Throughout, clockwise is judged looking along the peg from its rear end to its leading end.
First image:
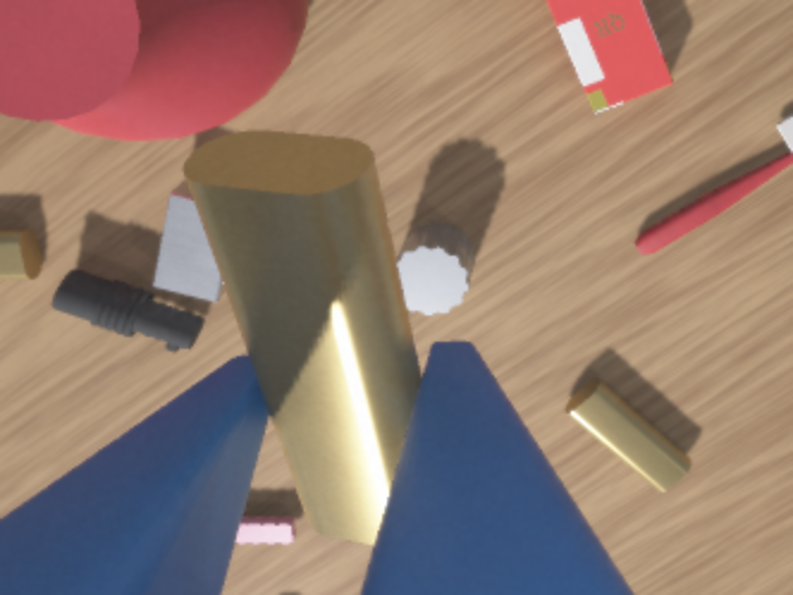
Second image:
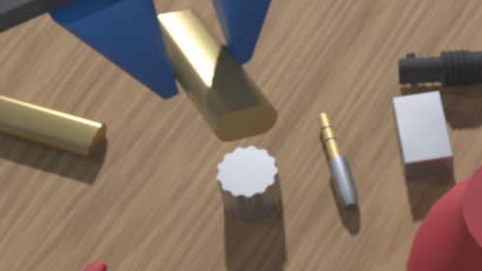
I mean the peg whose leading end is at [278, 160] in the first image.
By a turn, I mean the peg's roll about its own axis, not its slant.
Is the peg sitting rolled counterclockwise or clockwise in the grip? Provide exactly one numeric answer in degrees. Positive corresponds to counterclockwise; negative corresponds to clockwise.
16
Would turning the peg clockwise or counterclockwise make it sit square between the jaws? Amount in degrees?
clockwise, 16°
